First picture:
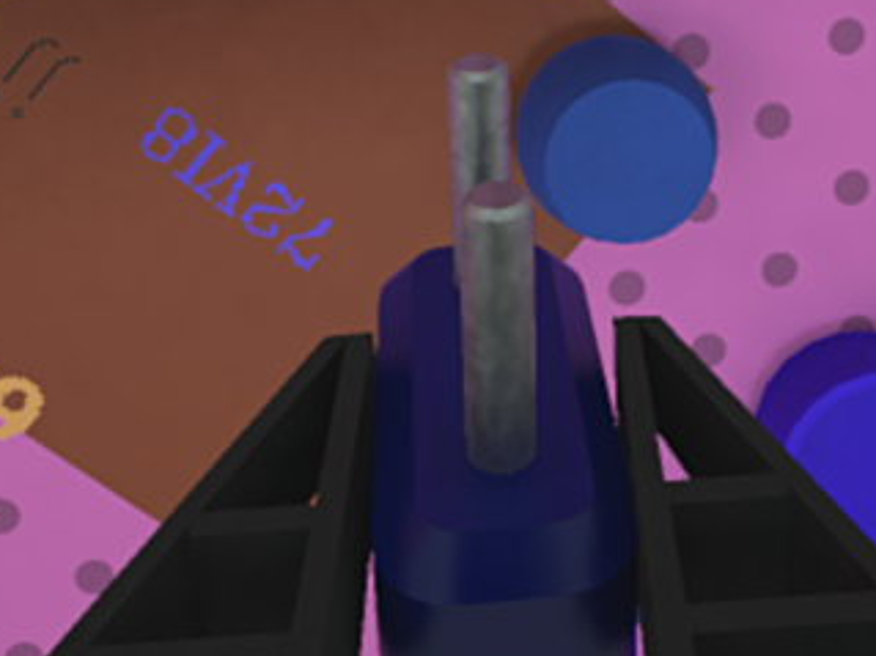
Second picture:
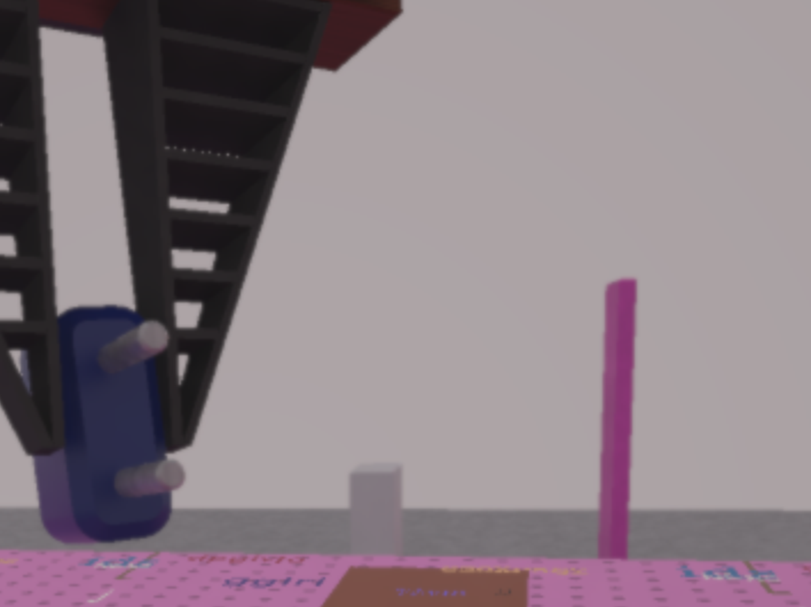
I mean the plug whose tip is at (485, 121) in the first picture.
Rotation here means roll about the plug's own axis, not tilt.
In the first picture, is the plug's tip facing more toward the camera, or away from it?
Toward
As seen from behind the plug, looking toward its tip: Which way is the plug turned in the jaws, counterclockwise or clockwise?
Clockwise
